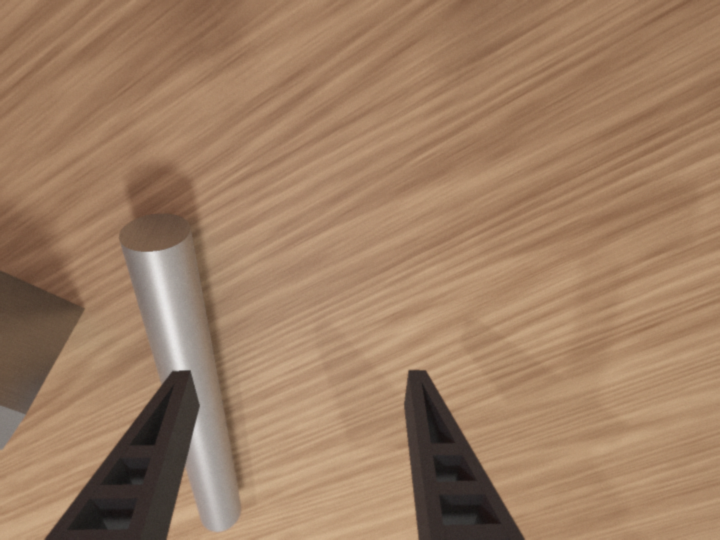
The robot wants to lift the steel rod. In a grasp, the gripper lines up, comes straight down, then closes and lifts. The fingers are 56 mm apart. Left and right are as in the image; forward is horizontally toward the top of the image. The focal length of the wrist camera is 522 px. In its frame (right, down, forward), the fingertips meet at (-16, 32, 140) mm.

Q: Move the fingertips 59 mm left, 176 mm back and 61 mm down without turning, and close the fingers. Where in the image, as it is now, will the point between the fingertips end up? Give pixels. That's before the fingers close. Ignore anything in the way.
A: (225, 502)

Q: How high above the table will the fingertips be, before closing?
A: 8 mm

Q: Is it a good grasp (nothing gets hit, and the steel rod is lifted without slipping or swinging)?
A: No.

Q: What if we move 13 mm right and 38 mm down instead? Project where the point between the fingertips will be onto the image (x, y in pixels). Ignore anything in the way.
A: (348, 292)

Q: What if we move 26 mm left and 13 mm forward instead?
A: (192, 356)

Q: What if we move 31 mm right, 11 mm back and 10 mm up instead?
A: (419, 442)

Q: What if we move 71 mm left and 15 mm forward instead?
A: (7, 356)
